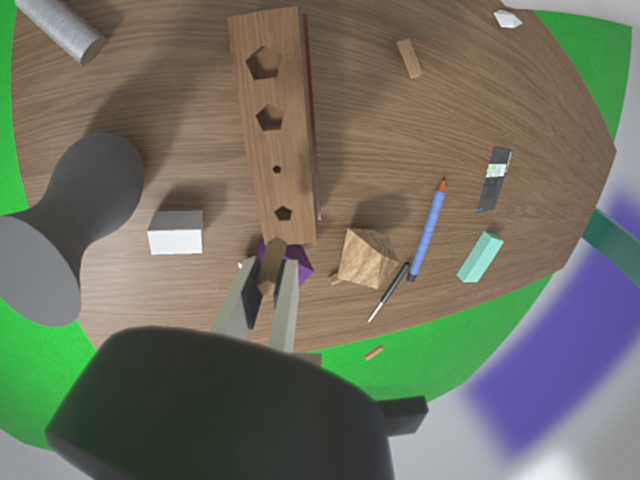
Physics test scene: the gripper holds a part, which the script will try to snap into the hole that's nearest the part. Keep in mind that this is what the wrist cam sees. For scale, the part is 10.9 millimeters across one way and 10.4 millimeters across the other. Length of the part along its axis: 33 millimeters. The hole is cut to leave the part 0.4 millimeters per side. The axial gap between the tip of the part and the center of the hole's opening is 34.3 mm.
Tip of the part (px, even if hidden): (277, 244)
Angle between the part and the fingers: 12°
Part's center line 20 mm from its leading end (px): (272, 269)
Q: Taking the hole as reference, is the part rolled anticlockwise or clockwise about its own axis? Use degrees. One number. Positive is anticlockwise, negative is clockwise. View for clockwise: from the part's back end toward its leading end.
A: -3
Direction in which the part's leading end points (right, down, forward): [0.00, -0.60, 0.80]
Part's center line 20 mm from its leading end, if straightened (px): (271, 269)
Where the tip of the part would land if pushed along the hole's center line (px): (284, 211)
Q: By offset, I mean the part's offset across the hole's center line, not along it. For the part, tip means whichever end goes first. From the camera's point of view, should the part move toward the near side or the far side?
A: Toward the far side.
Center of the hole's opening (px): (283, 214)
